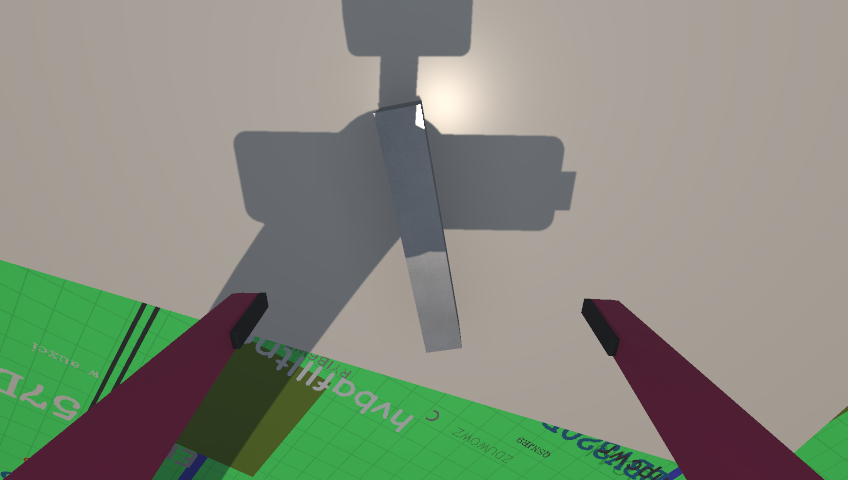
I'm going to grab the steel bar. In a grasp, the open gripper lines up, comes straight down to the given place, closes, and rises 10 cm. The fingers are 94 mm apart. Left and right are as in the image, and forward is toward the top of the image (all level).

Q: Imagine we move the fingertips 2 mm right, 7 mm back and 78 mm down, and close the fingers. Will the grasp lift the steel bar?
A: Yes

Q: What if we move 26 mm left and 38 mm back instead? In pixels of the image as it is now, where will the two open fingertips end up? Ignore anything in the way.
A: [209, 392] and [486, 398]

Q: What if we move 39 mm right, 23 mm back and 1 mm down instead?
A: [398, 356] and [687, 362]
